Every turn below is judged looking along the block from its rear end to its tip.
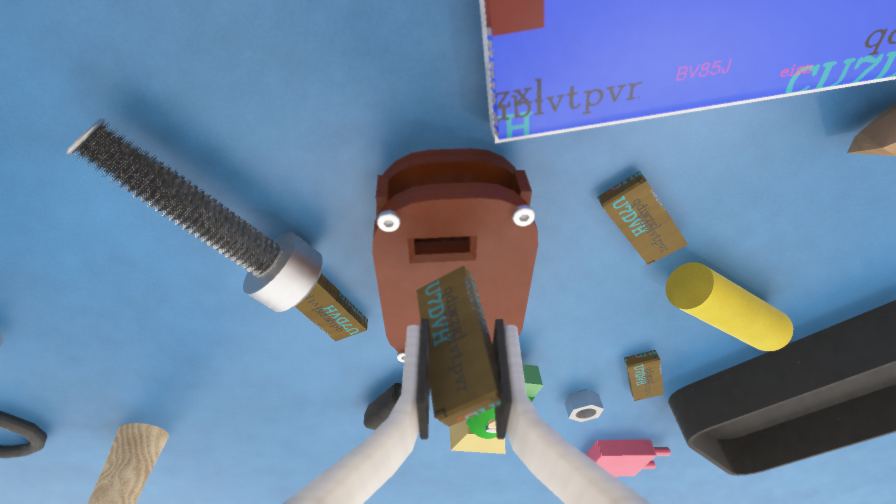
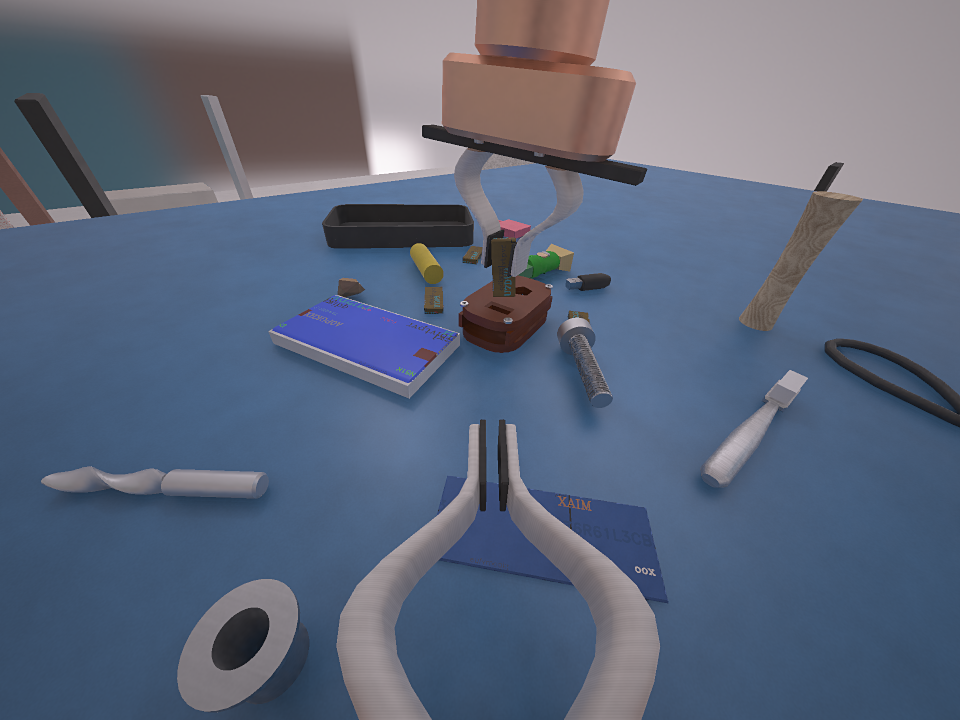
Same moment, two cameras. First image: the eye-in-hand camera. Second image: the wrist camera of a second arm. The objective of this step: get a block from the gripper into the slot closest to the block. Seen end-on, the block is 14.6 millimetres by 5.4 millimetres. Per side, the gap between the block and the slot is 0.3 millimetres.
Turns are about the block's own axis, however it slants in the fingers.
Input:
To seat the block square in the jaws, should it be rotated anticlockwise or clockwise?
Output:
clockwise
